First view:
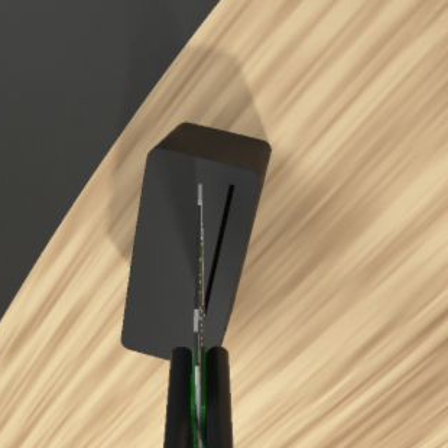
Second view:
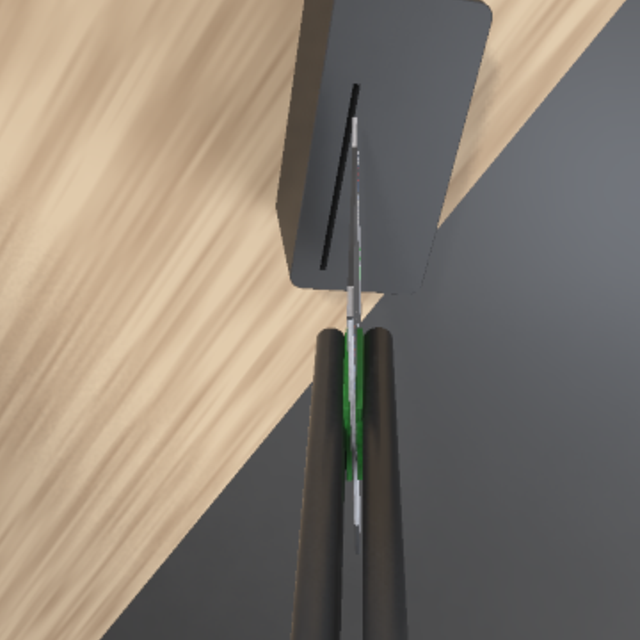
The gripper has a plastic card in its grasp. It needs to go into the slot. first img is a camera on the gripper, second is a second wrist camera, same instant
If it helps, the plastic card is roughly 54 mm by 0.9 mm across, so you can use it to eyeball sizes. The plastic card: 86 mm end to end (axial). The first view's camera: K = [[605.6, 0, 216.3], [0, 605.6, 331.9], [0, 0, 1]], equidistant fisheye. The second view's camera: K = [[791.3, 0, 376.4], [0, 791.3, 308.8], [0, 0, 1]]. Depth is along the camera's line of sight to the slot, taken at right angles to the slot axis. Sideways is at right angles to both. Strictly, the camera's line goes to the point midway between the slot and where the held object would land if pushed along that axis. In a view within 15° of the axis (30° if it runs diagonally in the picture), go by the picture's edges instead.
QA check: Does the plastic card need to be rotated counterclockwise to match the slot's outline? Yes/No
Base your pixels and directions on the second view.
No

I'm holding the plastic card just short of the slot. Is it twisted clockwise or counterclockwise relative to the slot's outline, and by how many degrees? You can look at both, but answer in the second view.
Counterclockwise, 12 degrees.

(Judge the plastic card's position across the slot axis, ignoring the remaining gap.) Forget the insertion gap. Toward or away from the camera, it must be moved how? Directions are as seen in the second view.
Toward the camera

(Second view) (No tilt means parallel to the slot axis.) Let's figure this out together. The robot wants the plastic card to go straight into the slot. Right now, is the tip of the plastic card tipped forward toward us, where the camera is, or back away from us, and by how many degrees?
Back away from us, 5 degrees.

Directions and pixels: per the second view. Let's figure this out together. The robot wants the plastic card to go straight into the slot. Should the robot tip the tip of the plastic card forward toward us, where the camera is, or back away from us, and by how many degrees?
Forward toward us, 5 degrees.

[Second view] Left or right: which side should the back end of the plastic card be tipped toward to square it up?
Right
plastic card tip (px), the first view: (202, 259)
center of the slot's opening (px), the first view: (216, 255)
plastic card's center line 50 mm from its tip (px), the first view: (200, 342)
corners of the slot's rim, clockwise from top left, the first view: (229, 185), (234, 186), (205, 318), (200, 316)
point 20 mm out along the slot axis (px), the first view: (206, 279)
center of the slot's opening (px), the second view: (338, 183)
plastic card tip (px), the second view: (357, 217)
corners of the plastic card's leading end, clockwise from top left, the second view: (353, 122), (357, 122), (361, 300), (358, 300)
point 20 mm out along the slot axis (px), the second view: (351, 218)
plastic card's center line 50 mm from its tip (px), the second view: (355, 327)
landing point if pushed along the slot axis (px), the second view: (349, 195)
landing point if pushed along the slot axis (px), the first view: (208, 244)

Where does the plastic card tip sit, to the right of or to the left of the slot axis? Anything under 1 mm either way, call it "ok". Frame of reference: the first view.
left

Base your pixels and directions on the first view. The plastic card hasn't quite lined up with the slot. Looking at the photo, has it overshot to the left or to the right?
It has overshot to the left.
